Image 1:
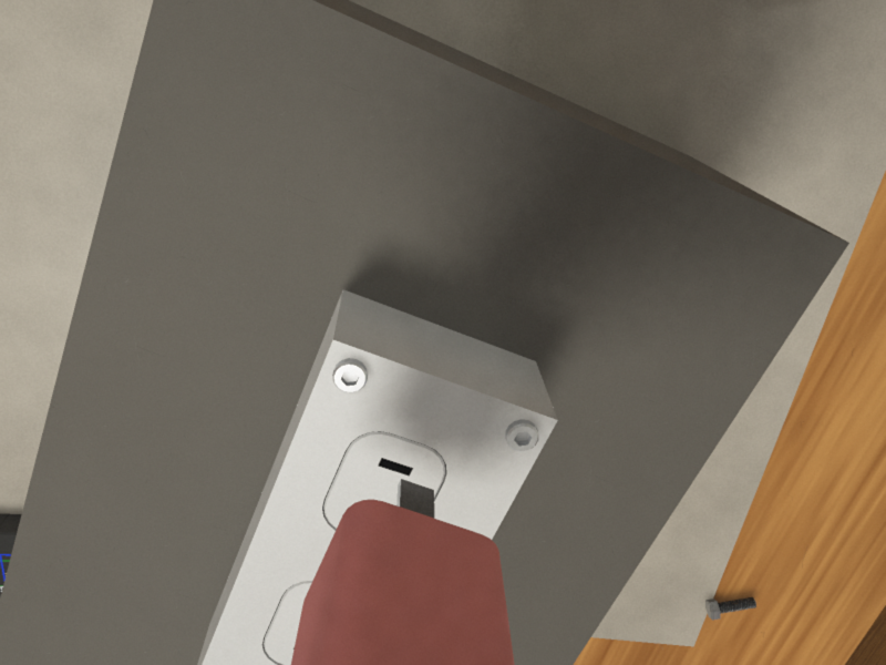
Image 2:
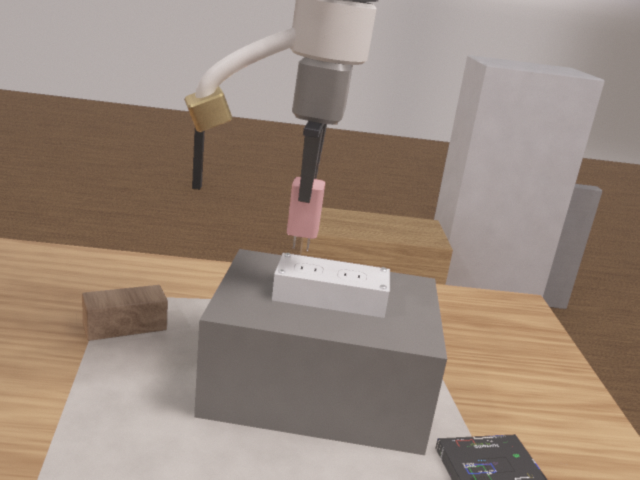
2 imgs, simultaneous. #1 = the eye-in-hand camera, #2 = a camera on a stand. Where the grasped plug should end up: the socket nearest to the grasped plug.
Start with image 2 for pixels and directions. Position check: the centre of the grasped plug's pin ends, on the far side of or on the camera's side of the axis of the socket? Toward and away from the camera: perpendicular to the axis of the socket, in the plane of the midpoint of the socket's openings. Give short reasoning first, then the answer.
Image 2: tip at (300, 248), socket at (308, 268)
Image 1: tip at (402, 513), socket at (384, 491)
Let g be the gap along the axis, d the offset away from image 2's camera, and s the offset to the right in image 2
s ≈ -9.6 mm
In image 2 it looks 17.7 mm out along the axis: 0.9 g + 0.43 d = 17.7
In image 1 it looks 3.4 mm across the axis (right is positive): 0.96 d - 0.27 s = 3.4
Solving: g = 19.3 mm, d = 0.8 mm
Answer: far side

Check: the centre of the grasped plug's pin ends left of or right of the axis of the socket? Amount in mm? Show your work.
Tip at (300, 248), socket at (308, 268)
Gap along the axis ≈ 19.2 mm
Pushed straight in, it lands at (298, 267)
Its miss has a component of 10.4 px left
Scale that way ≈ 1.08 px/mm
Offset = 10.4 / 1.08 = 9.6 mm
Answer: left, 9.6 mm

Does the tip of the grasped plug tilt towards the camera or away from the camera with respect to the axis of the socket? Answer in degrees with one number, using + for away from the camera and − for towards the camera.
+2
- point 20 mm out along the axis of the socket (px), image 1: (382, 556)
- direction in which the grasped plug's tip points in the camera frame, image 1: [-0.02, -0.41, 0.91]
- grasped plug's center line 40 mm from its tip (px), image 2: (305, 208)
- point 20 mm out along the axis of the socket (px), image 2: (311, 249)
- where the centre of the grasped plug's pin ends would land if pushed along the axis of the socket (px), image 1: (402, 454)
